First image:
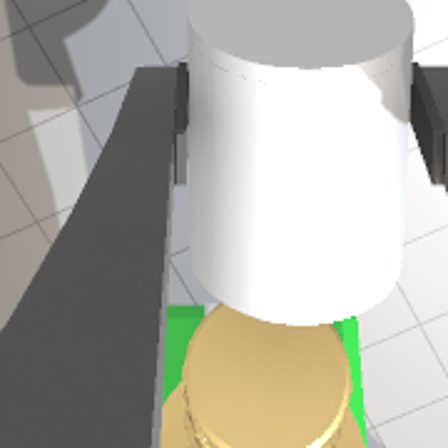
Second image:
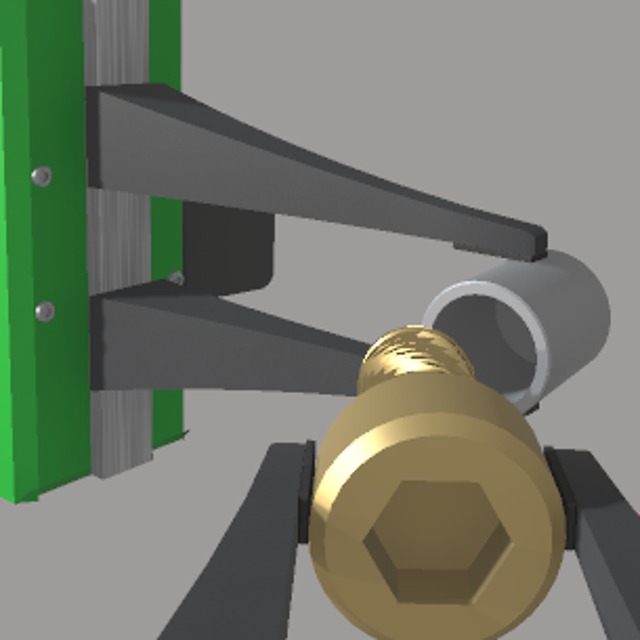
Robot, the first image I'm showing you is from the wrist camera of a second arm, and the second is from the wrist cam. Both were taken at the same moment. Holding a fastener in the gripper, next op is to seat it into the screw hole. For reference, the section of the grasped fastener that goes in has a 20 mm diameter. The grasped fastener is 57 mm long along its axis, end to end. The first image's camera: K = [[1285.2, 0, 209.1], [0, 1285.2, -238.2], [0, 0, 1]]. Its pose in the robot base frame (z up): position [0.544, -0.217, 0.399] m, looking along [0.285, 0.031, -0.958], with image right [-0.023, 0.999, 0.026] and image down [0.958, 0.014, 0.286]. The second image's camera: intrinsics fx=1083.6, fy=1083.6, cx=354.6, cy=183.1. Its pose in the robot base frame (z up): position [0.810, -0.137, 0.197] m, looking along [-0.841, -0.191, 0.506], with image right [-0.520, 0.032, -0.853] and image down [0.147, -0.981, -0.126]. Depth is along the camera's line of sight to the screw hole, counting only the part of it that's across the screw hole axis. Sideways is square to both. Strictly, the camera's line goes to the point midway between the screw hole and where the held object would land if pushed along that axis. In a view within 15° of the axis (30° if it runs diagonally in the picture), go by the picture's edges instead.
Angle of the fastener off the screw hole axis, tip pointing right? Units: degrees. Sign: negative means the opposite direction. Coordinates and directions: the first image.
2
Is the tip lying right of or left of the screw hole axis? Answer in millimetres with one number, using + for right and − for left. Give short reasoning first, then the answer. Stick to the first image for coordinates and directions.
Tip at [267, 371], screw hole at [295, 253]
Gap along the axis ≈ 10.4 mm
Pushed straight in, it lands at [268, 295]
Its miss has a component of 25.9 px left
Scale that way ≈ 8.64 px/mm
Offset = 25.9 / 8.64 = 3.0 mm
So: -3.0
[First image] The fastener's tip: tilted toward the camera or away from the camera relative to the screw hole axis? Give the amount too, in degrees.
toward, 31°
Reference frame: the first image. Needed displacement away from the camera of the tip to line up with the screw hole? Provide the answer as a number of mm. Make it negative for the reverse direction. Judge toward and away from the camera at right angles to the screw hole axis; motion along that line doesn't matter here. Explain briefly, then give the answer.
The first image: tip at [267, 371], screw hole at [295, 253]
The second image: tip at [415, 379], screw hole at [481, 352]
Let g be the gap along the axis, d the offset away from the first image's camera, and s the offset to the right in the first image
s ≈ -3.0 mm
In the first image it looks 12.9 mm out along the axis: 0.8 g - 0.6 d - 0.01 s = 12.9
In the second image it looks -1.7 mm across the axis (down is positive): 0.56 d - 0.83 s = -1.7
Solving: g = 10.5 mm, d = -7.5 mm
So: 7.5
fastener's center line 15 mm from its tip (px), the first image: [263, 410]
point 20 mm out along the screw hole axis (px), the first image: [292, 391]
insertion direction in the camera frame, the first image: [0.00, -0.96, -0.28]
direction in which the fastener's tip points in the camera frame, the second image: [0.01, -0.16, 0.99]
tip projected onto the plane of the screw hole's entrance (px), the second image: [443, 363]
